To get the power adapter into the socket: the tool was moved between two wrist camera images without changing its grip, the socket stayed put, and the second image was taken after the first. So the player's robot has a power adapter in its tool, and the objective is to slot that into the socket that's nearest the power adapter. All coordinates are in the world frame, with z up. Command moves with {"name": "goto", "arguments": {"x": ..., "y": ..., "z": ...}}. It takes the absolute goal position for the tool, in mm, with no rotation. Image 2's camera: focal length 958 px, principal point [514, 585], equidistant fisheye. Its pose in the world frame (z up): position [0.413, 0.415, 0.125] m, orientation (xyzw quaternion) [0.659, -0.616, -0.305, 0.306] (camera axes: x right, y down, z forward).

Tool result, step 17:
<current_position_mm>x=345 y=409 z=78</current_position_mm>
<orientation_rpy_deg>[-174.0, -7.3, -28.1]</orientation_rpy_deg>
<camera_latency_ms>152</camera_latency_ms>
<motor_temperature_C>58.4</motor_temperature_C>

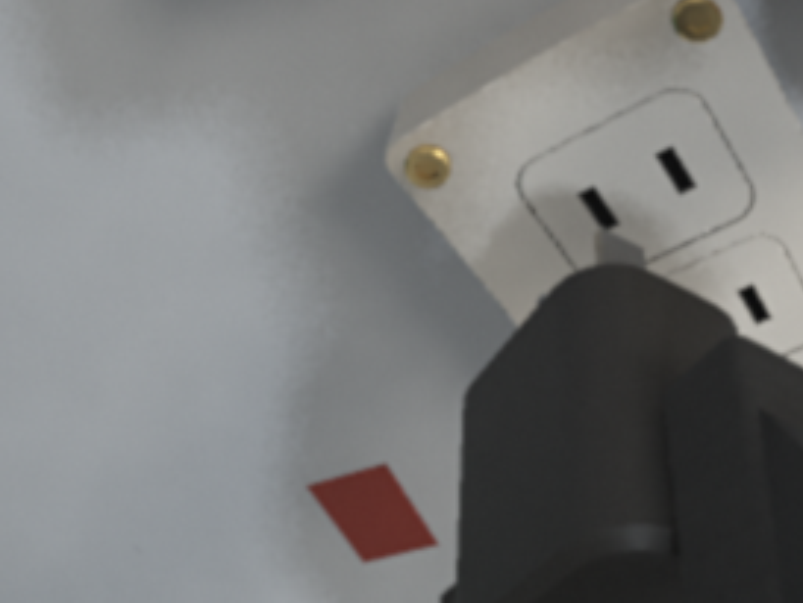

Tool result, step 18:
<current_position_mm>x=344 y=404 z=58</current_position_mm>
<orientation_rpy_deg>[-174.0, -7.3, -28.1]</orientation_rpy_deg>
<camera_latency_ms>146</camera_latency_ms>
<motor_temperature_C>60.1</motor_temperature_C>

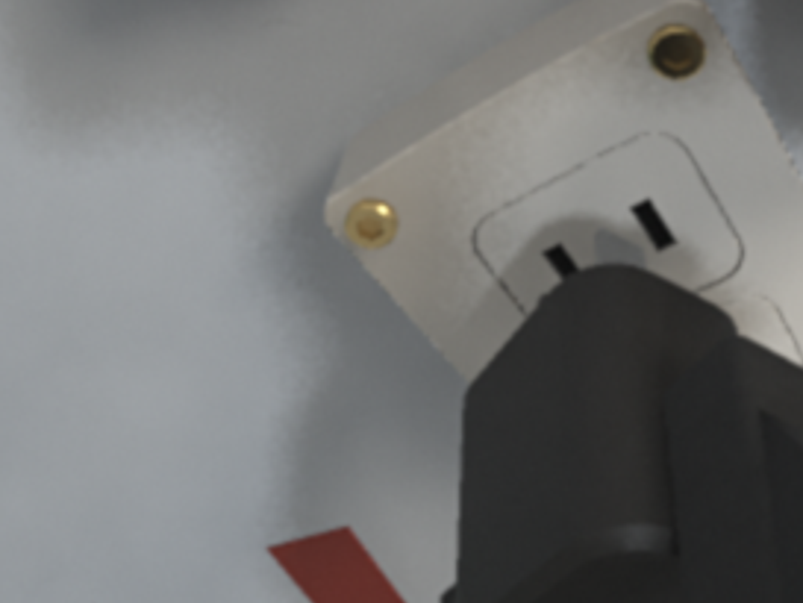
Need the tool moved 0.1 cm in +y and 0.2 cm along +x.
{"name": "goto", "arguments": {"x": 346, "y": 405, "z": 58}}
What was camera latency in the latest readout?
146 ms
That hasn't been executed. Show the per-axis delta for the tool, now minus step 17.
x=-1 y=-5 z=-20
